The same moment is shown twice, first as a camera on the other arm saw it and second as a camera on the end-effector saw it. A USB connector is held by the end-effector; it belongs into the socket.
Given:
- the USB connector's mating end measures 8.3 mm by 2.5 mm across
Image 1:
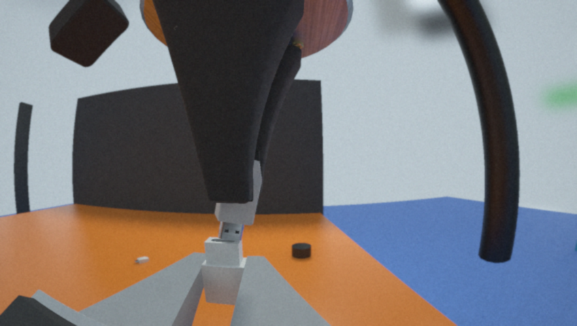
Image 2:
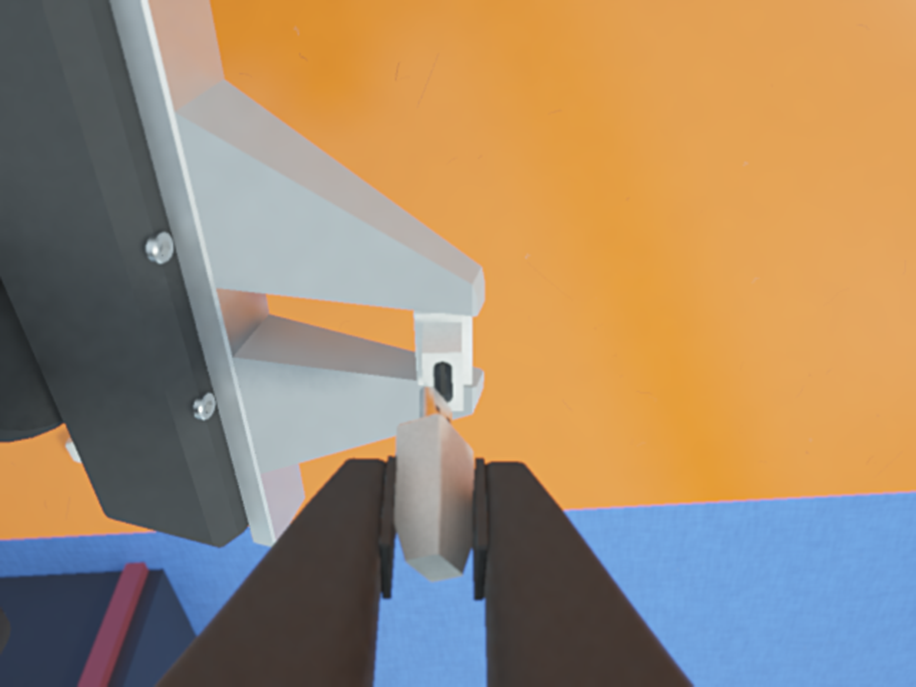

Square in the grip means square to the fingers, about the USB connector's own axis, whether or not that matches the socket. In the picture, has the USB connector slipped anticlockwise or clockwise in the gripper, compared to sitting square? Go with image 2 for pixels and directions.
anticlockwise
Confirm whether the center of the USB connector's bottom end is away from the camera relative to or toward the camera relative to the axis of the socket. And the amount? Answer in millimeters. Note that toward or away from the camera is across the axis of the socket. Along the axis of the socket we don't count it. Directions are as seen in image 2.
2.7 mm away
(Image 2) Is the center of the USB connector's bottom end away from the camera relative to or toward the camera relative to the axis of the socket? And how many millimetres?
2.7 mm away
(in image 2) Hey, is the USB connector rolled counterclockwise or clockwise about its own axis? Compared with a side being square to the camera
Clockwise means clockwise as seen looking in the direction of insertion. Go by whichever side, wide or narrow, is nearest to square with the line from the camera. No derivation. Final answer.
counterclockwise
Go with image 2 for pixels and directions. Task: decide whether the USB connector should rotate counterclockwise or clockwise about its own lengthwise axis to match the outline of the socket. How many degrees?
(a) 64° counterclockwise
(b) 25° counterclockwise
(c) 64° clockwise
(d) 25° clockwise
d
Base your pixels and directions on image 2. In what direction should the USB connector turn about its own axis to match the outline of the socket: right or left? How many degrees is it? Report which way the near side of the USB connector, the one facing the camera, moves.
25° right
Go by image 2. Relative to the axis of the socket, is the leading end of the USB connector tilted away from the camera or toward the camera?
toward
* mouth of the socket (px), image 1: (223, 240)
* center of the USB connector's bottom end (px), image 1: (229, 239)
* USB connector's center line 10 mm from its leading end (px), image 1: (234, 211)
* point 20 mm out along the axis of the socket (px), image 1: (221, 183)
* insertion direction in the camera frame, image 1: [0.01, 1.00, -0.02]
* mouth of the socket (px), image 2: (443, 382)
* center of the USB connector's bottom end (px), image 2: (436, 399)
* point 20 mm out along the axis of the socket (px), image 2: (441, 478)
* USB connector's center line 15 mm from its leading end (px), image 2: (435, 483)
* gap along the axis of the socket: 1.0 mm
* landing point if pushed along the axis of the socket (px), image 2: (436, 395)
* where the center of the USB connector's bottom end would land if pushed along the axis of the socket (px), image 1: (229, 241)
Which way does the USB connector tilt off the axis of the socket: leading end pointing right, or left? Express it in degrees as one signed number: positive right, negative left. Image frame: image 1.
-12
